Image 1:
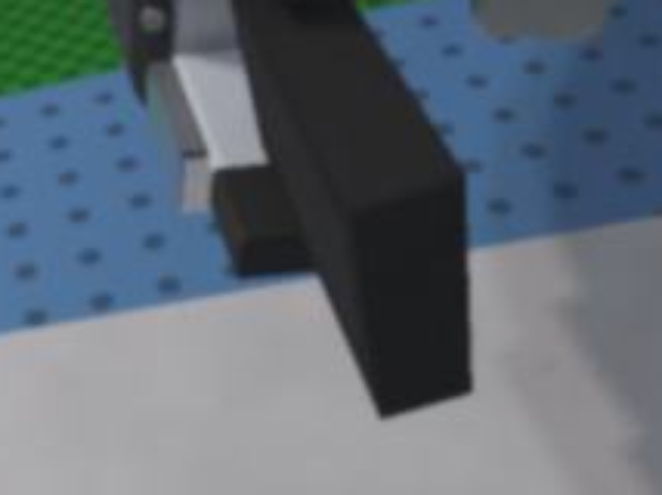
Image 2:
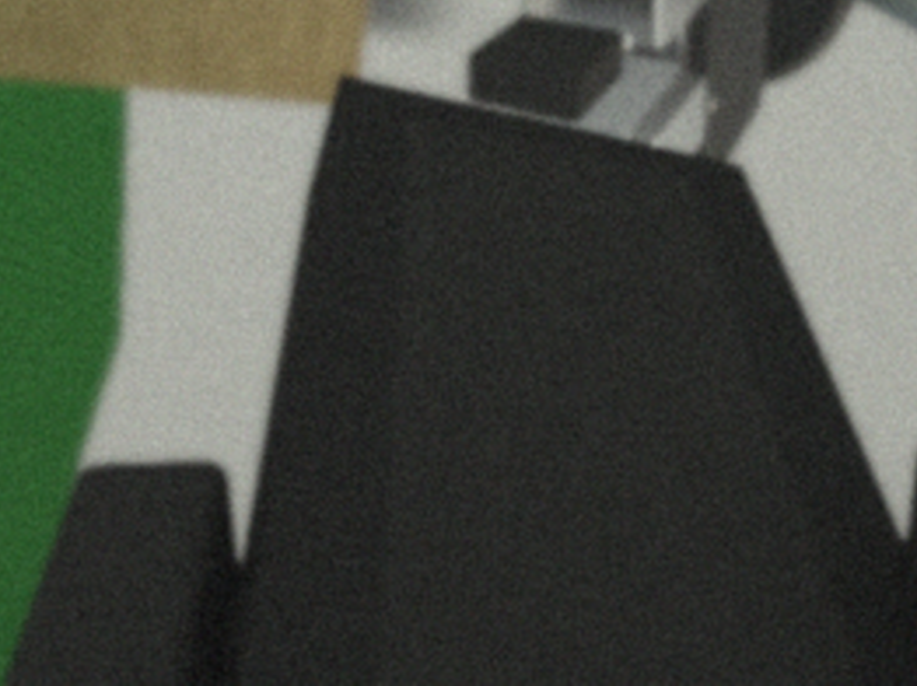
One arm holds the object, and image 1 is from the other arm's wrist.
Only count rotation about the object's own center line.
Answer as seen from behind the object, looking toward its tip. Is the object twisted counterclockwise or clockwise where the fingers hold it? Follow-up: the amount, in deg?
clockwise, 17 degrees
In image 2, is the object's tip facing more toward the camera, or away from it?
away
